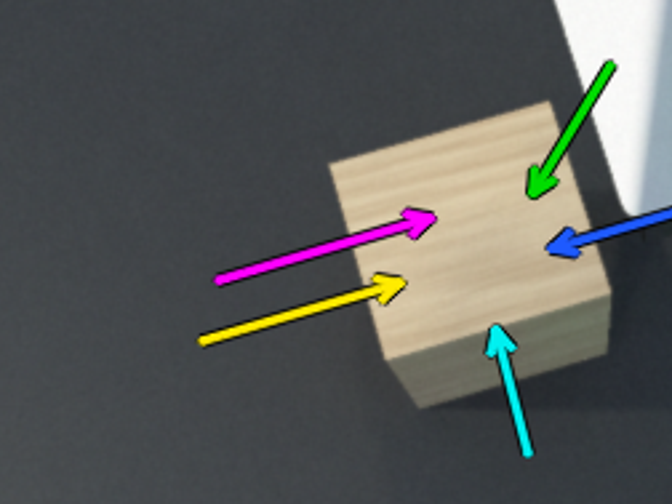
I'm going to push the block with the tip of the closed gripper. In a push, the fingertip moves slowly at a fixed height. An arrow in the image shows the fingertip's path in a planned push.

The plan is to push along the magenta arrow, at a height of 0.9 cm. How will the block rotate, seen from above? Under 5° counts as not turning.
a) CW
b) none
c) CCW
a
